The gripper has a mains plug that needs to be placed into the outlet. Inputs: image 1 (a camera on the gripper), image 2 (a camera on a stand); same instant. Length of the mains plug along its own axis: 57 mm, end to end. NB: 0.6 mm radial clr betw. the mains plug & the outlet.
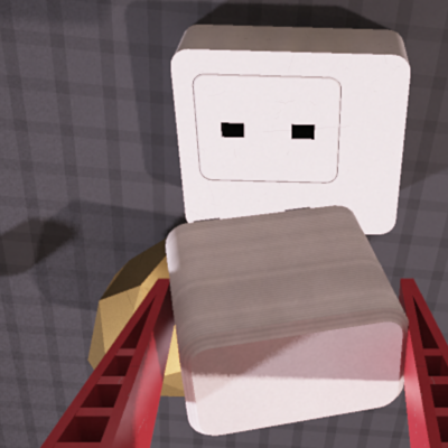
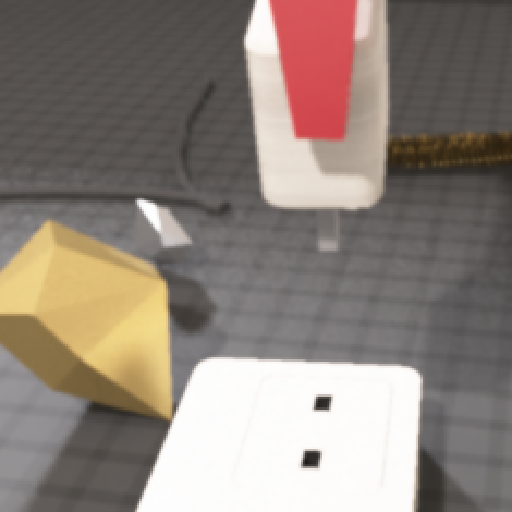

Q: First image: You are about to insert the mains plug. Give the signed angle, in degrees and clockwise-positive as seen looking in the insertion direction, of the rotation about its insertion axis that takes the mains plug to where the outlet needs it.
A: +2°
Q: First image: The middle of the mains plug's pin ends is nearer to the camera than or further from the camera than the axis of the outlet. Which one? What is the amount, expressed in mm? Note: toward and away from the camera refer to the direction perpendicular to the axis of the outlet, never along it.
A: 6 mm nearer
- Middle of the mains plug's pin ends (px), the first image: [252, 219]
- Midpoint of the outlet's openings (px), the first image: [267, 131]
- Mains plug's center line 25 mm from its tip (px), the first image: [270, 279]
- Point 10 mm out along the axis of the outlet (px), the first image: [265, 145]
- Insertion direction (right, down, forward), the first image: [0.00, -0.61, 0.80]
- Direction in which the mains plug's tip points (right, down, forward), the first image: [-0.23, -0.59, 0.77]
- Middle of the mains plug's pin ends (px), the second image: [333, 210]
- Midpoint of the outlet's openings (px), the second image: [317, 430]
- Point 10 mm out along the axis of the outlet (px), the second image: [315, 397]
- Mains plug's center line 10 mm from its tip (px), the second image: [331, 176]
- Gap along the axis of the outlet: 62 mm
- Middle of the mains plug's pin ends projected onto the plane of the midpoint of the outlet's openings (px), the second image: [340, 431]
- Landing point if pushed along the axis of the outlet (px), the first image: [268, 112]
